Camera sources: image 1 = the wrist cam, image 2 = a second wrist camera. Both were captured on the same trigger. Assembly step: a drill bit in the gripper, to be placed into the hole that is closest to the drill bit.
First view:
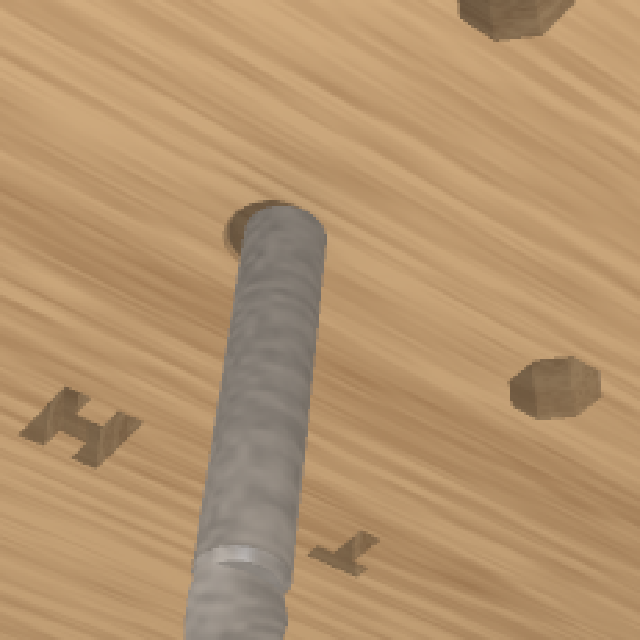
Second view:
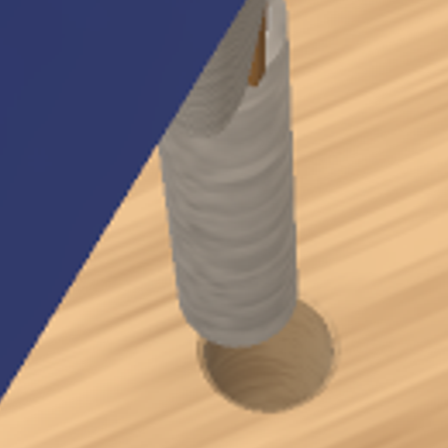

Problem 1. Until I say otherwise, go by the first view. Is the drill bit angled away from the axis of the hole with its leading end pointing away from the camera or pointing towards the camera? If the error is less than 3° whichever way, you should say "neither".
neither

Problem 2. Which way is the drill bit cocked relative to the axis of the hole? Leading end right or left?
Right

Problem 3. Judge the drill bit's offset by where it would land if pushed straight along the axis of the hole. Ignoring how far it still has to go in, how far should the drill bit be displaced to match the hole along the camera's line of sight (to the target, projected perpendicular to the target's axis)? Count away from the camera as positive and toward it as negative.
+2.2 mm

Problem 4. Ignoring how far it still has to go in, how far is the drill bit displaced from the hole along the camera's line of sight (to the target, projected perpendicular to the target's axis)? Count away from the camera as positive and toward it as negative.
-2.2 mm
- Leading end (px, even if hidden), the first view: (286, 230)
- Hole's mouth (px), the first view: (271, 236)
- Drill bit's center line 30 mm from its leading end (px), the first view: (238, 599)
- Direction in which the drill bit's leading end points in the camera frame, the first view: [0.09, -0.68, 0.72]
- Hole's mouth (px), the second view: (268, 347)
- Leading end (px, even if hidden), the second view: (238, 295)
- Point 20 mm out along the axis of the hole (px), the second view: (273, 140)
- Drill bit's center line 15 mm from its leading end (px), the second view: (227, 164)
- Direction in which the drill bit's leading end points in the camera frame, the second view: [0.04, 0.37, 0.93]
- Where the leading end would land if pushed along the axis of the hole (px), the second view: (238, 311)
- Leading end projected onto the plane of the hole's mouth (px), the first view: (286, 214)

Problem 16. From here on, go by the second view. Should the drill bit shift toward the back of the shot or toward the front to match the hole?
Toward the front
